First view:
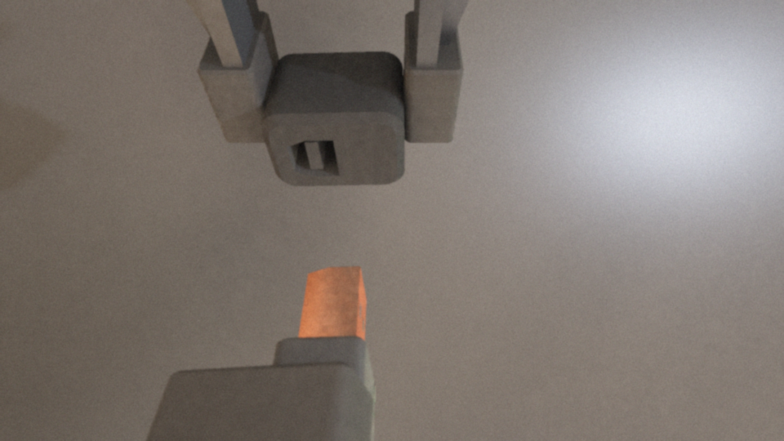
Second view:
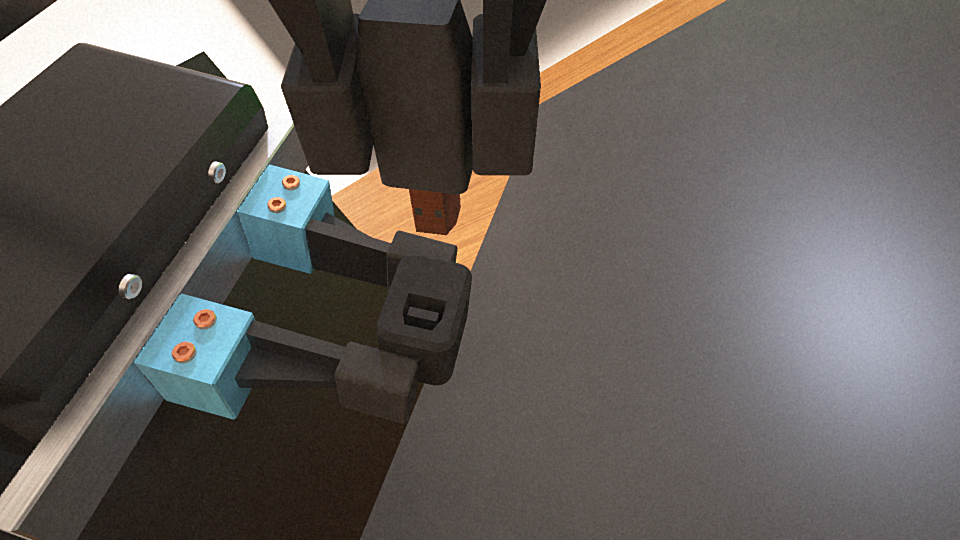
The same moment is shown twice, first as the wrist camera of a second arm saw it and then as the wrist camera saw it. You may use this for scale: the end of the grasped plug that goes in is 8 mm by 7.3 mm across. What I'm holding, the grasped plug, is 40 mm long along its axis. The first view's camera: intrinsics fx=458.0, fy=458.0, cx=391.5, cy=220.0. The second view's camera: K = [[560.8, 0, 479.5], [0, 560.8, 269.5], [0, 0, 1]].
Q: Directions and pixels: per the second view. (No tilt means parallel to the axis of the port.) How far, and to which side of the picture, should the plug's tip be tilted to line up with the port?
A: 6° to the left
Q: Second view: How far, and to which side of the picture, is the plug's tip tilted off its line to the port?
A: 6° to the right
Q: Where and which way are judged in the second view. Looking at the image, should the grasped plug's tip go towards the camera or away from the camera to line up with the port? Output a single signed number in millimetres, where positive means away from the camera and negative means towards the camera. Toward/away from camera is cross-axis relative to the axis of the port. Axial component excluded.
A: -5
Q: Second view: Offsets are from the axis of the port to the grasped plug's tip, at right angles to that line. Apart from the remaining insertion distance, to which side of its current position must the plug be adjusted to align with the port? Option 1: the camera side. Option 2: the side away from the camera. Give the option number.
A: 1
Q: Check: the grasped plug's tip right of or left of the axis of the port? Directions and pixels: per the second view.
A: right
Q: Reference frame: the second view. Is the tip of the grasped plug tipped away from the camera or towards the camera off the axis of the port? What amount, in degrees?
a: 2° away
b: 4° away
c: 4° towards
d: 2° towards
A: d
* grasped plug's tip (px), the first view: (337, 283)
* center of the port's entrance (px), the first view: (313, 159)
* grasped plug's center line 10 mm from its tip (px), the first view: (331, 348)
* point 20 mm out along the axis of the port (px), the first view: (299, 259)
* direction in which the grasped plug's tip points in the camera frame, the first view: [0.00, -0.73, 0.68]
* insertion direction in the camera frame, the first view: [0.00, -0.80, 0.60]
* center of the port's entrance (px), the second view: (423, 311)
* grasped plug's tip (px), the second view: (435, 219)
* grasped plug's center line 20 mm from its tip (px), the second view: (425, 132)
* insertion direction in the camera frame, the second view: [-0.08, 0.59, 0.80]
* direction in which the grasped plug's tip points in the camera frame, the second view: [0.02, 0.61, 0.79]
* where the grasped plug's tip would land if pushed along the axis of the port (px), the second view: (433, 291)
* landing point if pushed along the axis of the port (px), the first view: (347, 162)
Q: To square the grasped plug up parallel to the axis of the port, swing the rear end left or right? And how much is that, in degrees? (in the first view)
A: 1° right
